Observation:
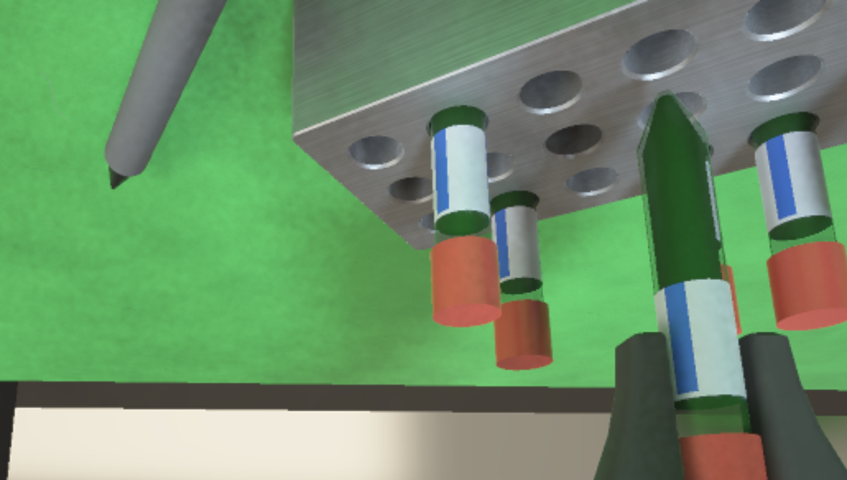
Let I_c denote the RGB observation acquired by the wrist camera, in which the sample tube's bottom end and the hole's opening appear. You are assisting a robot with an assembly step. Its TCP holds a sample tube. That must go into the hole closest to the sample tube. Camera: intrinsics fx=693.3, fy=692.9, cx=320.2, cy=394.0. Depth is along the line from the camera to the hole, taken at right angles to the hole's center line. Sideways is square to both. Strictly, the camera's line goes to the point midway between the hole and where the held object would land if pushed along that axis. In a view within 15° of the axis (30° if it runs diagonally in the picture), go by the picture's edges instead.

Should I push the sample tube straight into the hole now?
Yes. It's lined up and straight, so guide it straight in.
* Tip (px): [664, 94]
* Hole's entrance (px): [659, 56]
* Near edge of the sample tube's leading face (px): [664, 90]
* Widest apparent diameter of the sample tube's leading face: 18 px
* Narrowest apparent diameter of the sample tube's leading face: 9 px
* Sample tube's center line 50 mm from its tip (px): [701, 367]
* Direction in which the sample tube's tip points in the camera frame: [0.00, -0.97, 0.24]
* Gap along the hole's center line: 0.0081 m
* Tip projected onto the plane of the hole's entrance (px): [659, 55]
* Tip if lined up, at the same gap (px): [664, 95]
